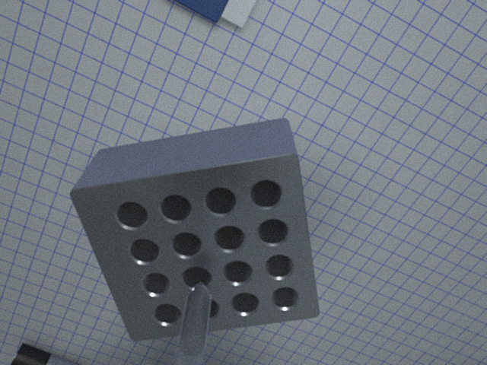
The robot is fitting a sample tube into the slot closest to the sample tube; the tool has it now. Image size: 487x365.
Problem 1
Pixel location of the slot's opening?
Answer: (196, 279)
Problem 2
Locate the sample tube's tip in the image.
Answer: (200, 284)
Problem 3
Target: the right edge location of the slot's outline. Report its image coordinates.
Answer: (210, 280)
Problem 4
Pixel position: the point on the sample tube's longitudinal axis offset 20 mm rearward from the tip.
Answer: (196, 314)
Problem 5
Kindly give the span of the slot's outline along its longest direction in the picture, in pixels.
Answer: 28
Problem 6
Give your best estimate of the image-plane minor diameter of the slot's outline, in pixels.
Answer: 21
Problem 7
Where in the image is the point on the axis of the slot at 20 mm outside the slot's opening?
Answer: (191, 312)
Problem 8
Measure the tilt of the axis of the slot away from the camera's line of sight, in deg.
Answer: 41
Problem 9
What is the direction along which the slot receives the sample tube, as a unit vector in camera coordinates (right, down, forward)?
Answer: [0.00, -0.48, 0.88]
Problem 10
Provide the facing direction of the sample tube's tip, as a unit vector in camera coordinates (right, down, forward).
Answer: [0.00, -0.37, 0.93]
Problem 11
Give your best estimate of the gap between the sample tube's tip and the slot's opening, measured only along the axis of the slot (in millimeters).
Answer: 3
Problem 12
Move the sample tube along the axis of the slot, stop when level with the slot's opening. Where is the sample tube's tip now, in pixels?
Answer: (201, 279)
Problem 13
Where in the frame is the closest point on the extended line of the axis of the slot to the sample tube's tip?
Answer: (195, 283)
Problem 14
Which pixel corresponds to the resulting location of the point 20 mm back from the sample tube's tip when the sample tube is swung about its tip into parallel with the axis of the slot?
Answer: (196, 318)
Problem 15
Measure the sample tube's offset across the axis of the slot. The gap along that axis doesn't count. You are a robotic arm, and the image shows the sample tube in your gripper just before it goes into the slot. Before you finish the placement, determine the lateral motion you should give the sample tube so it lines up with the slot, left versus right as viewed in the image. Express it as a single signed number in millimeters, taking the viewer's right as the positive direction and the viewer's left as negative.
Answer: -2 mm
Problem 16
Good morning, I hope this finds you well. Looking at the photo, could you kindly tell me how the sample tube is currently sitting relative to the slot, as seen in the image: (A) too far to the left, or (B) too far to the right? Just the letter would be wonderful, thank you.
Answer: B
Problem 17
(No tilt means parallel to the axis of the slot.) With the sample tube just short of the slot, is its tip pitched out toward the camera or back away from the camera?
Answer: Back away from the camera
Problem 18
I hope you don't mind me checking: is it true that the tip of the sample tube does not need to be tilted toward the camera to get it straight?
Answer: No
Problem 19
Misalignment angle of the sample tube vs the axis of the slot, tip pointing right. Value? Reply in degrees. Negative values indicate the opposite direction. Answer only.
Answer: 1
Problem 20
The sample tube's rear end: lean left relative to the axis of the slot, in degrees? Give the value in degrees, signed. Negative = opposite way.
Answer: 1
